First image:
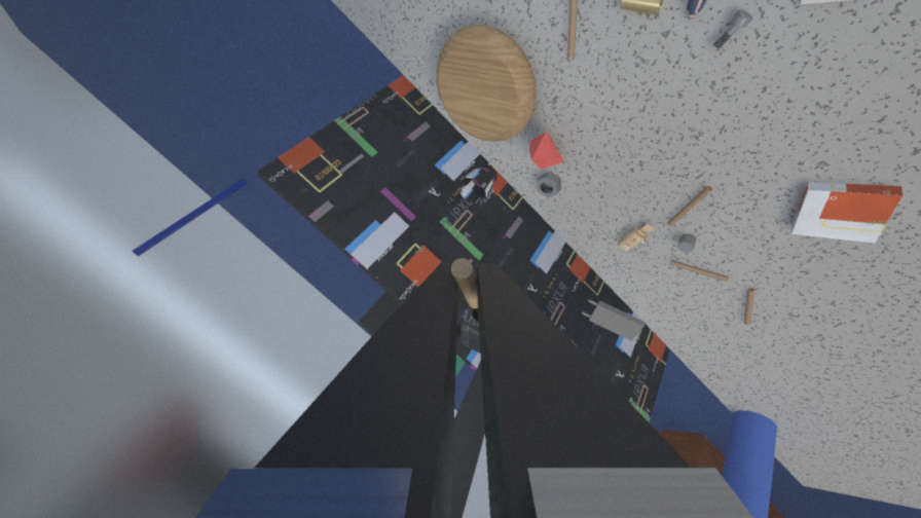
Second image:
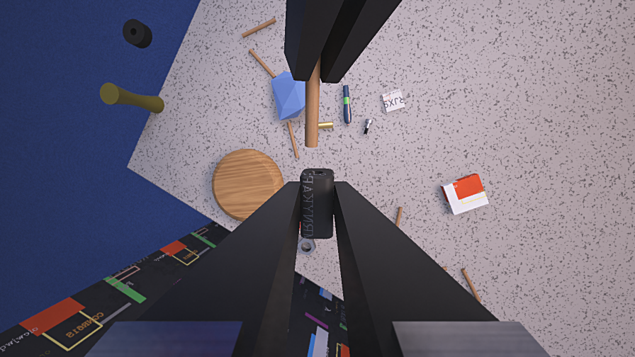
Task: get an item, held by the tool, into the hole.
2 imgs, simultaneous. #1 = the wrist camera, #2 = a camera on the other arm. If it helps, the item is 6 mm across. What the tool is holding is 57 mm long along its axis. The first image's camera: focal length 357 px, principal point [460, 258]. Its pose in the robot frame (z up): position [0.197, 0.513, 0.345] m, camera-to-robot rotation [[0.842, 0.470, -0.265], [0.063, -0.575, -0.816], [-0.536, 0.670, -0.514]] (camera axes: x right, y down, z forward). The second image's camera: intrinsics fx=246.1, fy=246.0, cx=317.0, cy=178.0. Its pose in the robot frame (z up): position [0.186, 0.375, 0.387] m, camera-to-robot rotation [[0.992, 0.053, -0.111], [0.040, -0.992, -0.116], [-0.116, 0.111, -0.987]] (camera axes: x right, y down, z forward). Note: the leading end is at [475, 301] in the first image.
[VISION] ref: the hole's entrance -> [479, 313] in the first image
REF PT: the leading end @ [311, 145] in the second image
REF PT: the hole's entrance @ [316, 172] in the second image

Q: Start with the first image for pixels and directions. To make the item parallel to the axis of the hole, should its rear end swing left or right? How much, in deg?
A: right, 3.9 degrees
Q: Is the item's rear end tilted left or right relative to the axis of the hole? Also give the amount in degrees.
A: left, 3.9 degrees
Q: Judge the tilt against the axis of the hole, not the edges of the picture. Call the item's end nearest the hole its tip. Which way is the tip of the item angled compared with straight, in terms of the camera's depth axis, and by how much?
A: Away from the camera, 13.9°
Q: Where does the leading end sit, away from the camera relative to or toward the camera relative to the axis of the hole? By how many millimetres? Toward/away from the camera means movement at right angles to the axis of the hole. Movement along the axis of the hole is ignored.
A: away, 0.7 mm
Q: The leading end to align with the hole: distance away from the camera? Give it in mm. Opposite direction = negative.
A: -0.7
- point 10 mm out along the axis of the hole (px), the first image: [479, 305]
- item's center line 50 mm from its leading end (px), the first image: [464, 274]
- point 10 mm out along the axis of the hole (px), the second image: [316, 151]
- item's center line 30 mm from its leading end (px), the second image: [312, 74]
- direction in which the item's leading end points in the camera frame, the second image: [-0.03, 0.88, 0.47]
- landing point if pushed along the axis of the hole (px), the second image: [311, 172]
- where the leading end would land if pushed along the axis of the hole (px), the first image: [474, 312]
